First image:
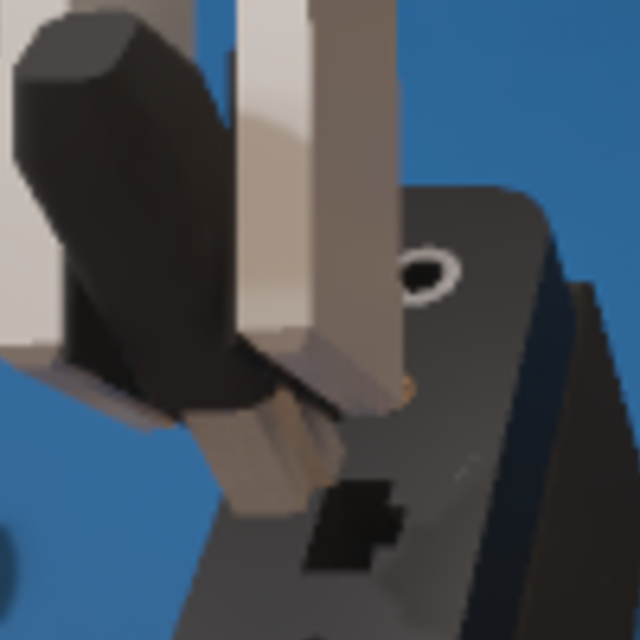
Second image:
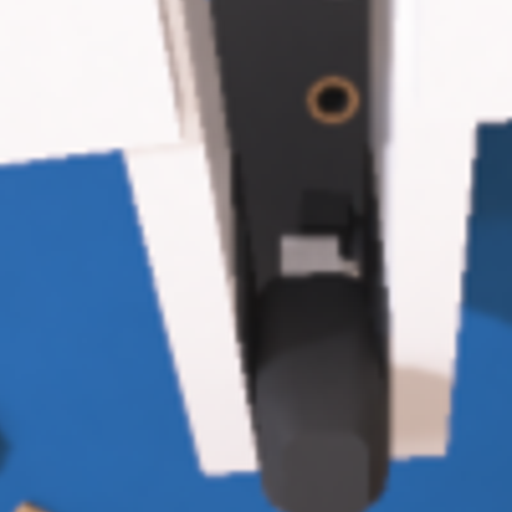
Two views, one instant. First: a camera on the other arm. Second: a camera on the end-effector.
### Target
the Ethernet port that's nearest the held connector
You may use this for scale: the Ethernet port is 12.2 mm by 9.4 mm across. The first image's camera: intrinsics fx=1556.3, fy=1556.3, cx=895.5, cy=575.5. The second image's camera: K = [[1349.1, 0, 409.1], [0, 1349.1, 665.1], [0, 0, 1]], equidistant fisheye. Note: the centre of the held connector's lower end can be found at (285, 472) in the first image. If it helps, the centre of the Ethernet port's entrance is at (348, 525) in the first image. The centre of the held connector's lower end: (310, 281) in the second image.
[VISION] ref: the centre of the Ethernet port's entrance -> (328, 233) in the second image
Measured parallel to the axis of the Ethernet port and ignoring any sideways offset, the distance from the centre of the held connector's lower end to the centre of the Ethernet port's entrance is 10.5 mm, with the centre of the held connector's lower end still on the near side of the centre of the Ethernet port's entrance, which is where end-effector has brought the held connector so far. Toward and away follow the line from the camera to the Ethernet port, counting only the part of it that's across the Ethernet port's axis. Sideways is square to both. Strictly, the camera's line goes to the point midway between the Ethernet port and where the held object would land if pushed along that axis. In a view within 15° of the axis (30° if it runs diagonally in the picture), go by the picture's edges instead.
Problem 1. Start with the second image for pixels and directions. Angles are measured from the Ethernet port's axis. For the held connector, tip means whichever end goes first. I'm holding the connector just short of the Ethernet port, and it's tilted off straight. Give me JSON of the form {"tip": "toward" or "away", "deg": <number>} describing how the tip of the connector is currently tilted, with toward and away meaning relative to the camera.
{"tip": "away", "deg": 5}

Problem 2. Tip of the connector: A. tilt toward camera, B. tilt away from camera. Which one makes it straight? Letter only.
A

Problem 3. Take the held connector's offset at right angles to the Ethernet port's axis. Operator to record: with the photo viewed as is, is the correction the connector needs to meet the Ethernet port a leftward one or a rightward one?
Rightward

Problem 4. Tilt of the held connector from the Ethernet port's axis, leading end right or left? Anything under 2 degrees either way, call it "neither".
neither

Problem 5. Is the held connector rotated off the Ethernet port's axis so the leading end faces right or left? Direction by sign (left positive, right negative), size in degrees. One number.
0

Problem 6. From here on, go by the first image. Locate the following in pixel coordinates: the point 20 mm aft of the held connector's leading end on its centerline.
(208, 316)

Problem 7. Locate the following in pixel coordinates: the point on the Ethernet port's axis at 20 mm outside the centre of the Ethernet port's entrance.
(279, 397)

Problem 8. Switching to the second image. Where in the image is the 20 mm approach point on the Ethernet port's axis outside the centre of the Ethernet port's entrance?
(335, 309)

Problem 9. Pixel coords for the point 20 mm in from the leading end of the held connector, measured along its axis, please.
(315, 352)

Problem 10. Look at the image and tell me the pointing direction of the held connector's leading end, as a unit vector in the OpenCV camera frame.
[-0.09, -0.63, 0.77]

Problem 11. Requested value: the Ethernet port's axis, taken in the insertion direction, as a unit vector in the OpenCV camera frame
[-0.09, -0.70, 0.71]

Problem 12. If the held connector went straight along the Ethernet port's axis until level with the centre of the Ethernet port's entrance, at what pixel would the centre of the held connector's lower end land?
(308, 243)

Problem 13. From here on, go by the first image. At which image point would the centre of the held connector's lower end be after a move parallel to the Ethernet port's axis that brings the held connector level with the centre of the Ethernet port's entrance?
(321, 535)

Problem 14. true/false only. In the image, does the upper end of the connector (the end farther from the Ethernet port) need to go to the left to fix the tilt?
true

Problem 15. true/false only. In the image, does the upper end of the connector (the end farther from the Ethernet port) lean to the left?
false
